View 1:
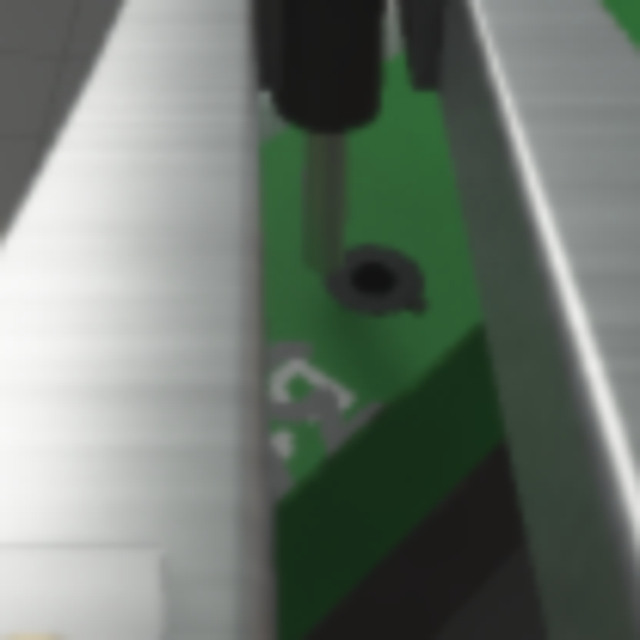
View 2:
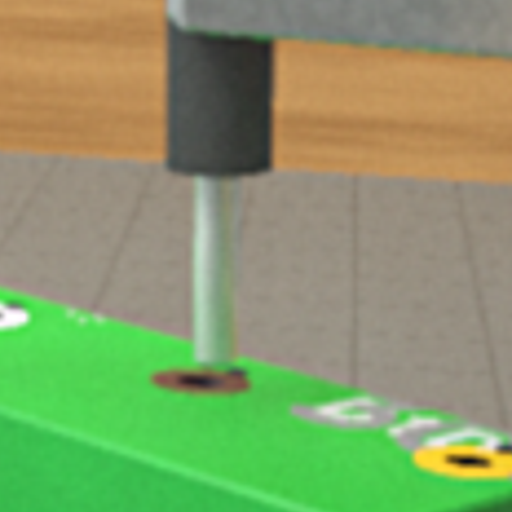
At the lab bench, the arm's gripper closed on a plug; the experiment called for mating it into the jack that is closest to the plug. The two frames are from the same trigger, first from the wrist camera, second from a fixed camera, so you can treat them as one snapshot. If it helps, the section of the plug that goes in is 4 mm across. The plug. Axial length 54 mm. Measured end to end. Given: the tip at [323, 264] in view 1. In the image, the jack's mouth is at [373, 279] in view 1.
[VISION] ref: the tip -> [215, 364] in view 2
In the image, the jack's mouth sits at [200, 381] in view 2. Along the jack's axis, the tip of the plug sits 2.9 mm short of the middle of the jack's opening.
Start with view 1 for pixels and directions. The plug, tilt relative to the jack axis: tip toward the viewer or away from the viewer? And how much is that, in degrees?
toward, 2.6 degrees
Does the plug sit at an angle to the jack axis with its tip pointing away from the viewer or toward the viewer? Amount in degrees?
toward, 2.6 degrees
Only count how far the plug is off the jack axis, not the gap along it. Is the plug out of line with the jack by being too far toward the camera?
Yes
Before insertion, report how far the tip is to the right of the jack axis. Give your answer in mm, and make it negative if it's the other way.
-5
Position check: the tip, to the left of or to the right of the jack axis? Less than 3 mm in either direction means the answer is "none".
left
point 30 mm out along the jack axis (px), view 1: [386, 14]
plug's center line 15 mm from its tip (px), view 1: [326, 130]
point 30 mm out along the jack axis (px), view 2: [220, 59]
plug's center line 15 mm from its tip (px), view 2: [218, 201]
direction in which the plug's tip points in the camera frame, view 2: [0.01, 0.98, 0.22]
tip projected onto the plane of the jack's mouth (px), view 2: [213, 396]
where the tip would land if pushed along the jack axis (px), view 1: [322, 288]
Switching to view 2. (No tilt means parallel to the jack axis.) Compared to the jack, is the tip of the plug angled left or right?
Right.
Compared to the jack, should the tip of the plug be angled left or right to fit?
Left.
